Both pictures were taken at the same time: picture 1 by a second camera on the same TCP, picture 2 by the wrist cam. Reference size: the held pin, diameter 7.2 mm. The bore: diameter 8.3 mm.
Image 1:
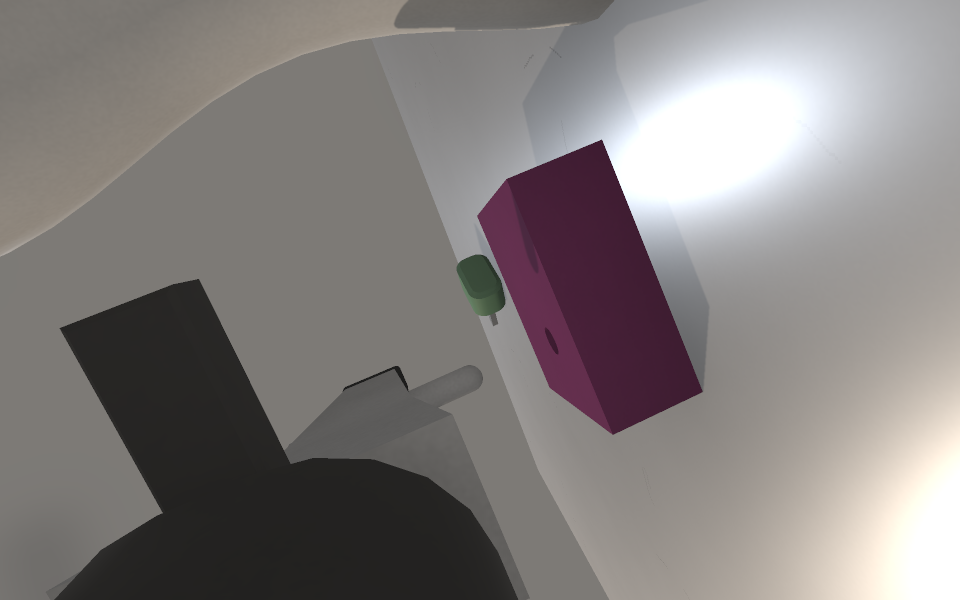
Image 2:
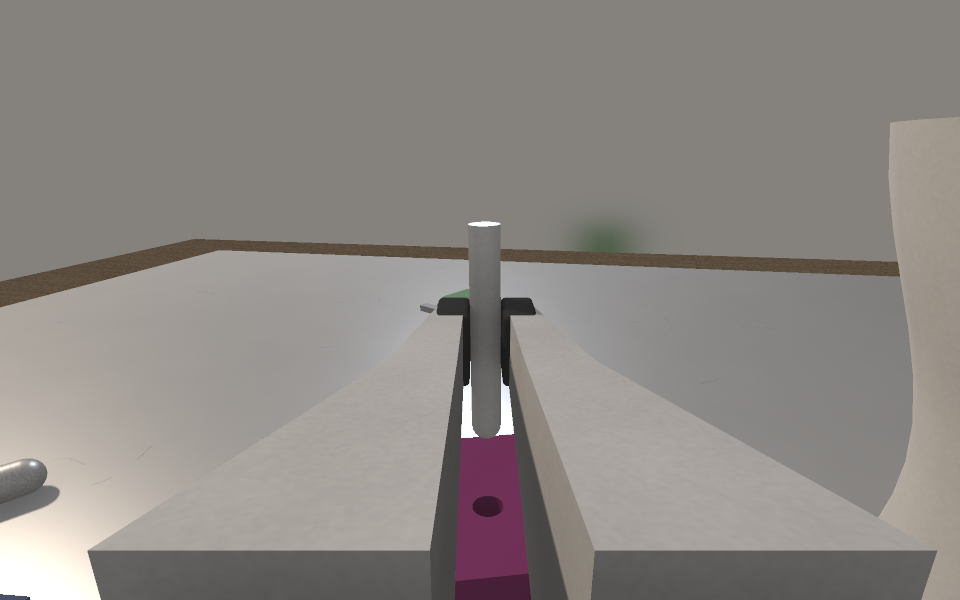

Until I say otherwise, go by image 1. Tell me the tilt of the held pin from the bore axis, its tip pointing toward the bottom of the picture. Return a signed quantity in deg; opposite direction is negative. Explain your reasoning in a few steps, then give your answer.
Tip at [481, 373]
10 mm back along its center line: [447, 388]
If it were straight, that would be at [447, 388]
The difference has a component of 0.1 px toward the top of the picture
At about 3.75 px/mm, that's 0.1 / 3.75 = 0.0 mm
Its back end leans asin(0.0 / 10) = 0° that way
Answer: 0
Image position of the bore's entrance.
[551, 340]
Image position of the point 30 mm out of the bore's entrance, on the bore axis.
[451, 386]
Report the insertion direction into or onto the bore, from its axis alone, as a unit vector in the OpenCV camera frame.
[0.91, -0.40, 0.09]
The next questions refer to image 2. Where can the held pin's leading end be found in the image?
[486, 436]
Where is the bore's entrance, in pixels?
[487, 506]
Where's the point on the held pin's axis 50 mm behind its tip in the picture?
[484, 239]
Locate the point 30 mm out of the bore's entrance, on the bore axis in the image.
[486, 404]
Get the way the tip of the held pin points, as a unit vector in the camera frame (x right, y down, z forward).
[0.02, 0.96, 0.29]
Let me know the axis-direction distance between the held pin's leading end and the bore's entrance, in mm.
21.2 mm
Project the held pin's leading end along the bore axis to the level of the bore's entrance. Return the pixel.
[487, 506]
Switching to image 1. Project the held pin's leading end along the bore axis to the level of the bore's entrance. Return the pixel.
[551, 341]
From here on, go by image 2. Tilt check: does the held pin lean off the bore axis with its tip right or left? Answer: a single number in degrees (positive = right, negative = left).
0
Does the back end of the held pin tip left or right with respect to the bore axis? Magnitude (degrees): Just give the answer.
0 degrees
